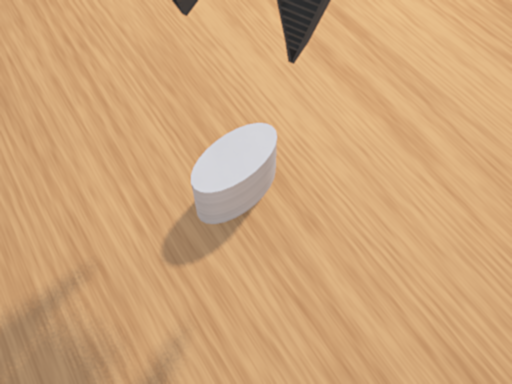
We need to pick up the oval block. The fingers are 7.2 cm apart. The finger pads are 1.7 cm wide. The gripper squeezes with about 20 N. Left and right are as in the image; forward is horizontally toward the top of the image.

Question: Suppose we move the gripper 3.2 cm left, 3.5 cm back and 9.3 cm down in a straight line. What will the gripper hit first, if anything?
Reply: Nothing
